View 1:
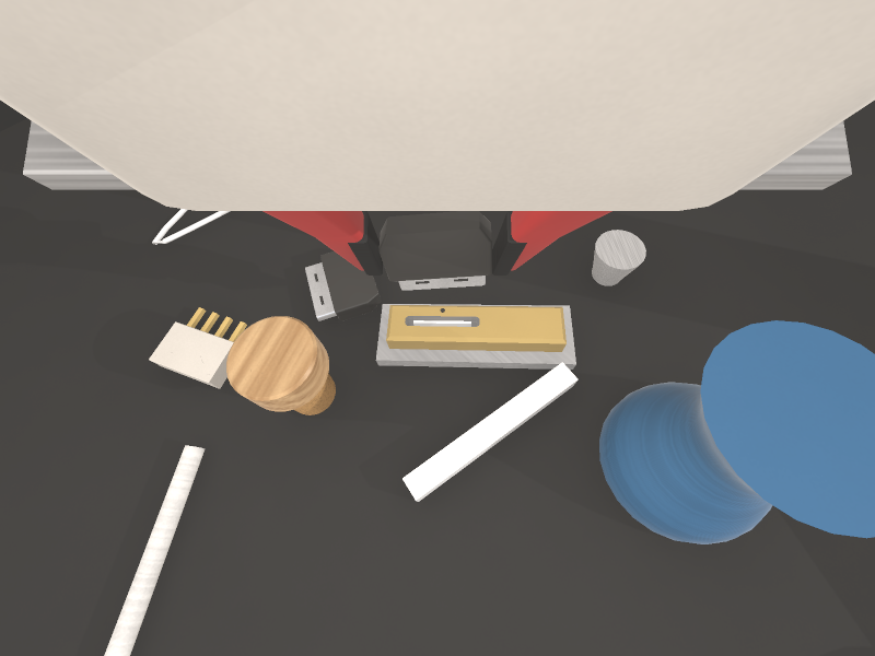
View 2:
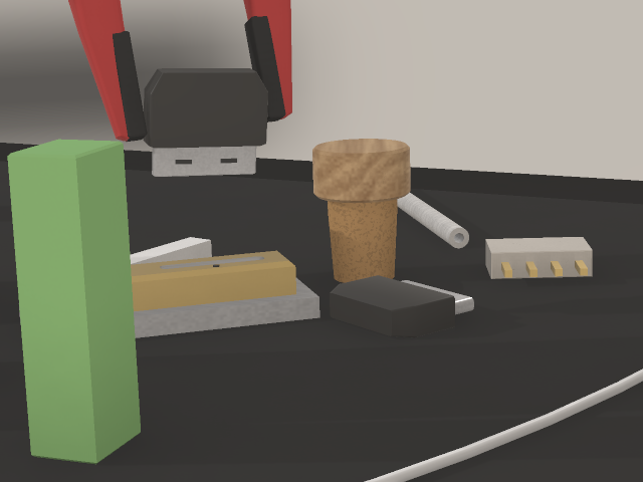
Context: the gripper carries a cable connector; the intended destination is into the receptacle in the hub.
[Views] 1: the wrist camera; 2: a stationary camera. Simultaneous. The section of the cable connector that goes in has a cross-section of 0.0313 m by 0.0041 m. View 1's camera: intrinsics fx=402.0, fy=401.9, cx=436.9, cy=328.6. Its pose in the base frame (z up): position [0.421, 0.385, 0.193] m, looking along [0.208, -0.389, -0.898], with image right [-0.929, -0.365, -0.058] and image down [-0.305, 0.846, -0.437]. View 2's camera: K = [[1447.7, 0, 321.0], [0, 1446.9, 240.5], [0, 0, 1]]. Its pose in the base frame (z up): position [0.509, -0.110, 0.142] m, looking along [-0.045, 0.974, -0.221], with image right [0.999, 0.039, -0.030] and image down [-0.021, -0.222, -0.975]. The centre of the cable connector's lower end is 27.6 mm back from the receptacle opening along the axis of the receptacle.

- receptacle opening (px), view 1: (442, 321)
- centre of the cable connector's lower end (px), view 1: (442, 284)
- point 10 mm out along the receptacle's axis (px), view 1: (441, 310)
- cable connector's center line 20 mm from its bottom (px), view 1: (436, 247)
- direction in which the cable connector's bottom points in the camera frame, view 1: [0.12, 0.50, 0.86]
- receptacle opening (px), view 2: (212, 262)
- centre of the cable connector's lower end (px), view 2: (204, 174)
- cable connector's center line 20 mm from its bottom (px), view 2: (206, 107)
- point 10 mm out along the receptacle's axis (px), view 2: (211, 230)
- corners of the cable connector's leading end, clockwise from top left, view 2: (150, 173), (252, 171), (256, 174), (154, 177)
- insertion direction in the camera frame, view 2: [0.03, 0.97, 0.22]
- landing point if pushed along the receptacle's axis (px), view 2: (208, 264)
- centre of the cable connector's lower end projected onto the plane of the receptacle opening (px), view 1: (445, 318)

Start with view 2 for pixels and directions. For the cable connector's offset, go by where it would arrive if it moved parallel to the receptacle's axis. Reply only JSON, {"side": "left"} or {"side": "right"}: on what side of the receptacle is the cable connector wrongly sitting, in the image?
{"side": "left"}

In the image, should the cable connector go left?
No

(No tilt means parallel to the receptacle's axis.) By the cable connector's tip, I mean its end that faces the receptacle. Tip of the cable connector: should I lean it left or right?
Right.

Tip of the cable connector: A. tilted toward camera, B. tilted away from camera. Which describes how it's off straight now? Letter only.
B

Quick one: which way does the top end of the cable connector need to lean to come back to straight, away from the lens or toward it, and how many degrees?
Away from the lens, 4°

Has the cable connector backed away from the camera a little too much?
No

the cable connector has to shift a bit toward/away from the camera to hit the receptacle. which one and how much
away, 1.6 mm

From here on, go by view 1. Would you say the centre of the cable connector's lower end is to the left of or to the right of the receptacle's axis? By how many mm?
1.7 mm right

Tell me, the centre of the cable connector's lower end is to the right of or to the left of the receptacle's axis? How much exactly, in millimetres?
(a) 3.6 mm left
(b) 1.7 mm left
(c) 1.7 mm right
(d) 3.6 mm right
c
